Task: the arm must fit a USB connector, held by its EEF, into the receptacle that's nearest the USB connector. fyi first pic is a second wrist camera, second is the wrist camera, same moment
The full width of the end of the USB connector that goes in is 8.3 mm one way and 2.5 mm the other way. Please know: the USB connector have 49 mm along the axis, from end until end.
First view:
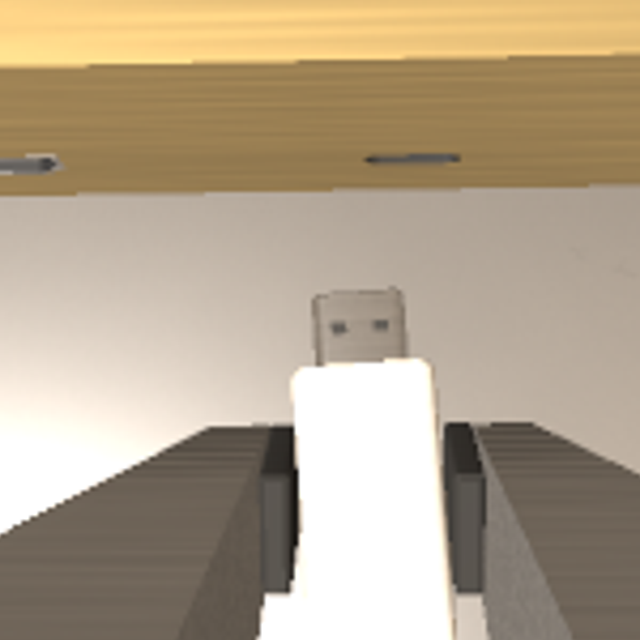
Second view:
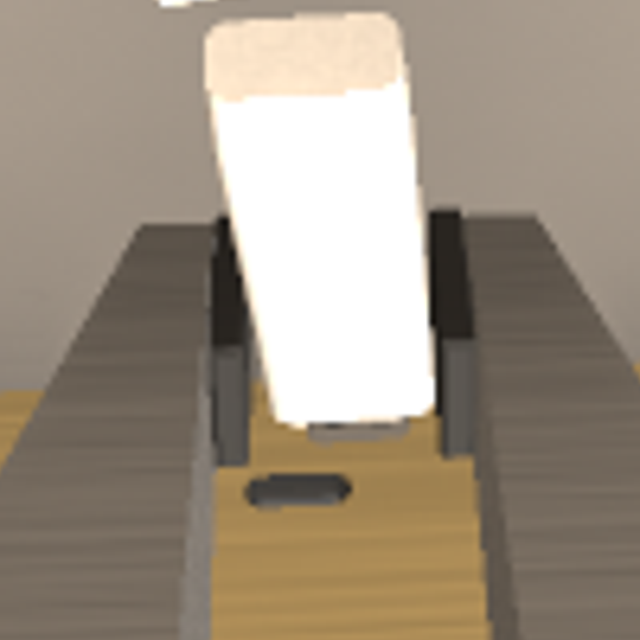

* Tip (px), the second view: [359, 428]
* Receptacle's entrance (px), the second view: [297, 490]
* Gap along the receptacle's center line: 13 mm

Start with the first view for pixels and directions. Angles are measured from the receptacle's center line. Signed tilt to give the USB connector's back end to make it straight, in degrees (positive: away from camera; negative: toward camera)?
+4°

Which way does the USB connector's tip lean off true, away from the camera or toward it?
Away

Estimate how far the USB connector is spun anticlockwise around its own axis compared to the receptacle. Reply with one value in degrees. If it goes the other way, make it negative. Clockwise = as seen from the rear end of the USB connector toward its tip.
-1
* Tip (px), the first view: [357, 294]
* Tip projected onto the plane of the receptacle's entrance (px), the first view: [355, 152]
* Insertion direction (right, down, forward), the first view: [-0.01, -0.99, 0.12]
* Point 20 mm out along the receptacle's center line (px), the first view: [415, 373]
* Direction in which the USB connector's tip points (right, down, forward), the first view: [-0.07, -0.98, 0.19]
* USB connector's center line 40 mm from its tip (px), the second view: [314, 137]
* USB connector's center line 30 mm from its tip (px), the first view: [382, 630]

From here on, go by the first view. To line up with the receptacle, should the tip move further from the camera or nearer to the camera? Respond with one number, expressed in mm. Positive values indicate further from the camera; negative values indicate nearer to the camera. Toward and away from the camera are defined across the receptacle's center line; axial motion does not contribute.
2

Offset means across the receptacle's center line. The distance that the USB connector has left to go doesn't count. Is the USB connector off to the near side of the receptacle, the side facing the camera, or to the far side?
near
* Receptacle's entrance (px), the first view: [412, 159]
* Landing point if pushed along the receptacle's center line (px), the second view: [360, 512]

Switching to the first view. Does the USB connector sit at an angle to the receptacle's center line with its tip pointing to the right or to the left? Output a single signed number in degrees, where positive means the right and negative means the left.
-4

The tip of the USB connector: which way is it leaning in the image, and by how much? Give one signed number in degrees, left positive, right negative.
4°
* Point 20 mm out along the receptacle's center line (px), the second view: [290, 356]
